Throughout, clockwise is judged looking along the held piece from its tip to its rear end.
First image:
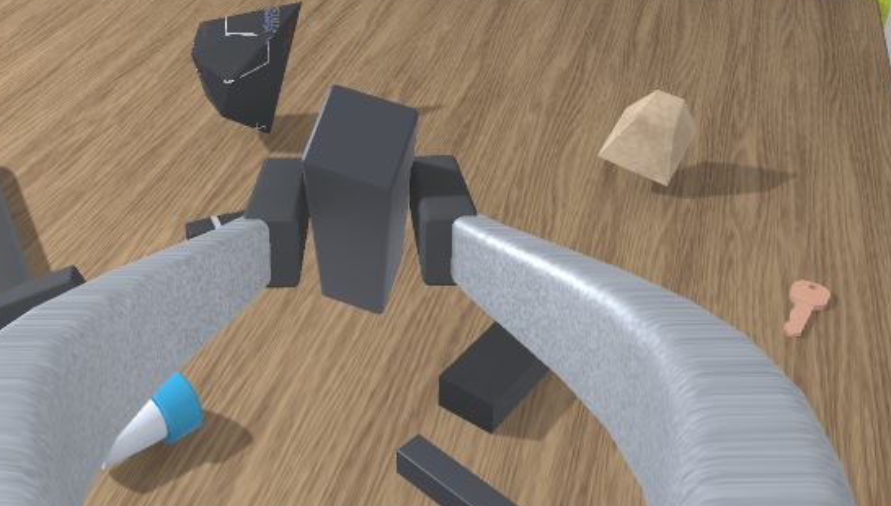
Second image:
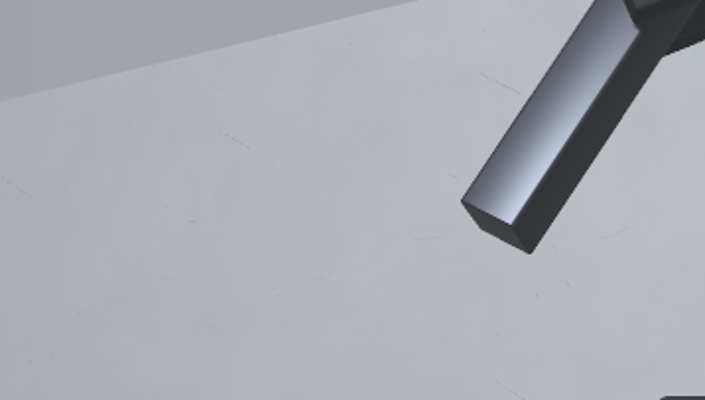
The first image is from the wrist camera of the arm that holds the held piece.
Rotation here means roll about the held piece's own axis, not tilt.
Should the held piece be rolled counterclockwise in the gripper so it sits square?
No
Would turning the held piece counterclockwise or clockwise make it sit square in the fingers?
Clockwise
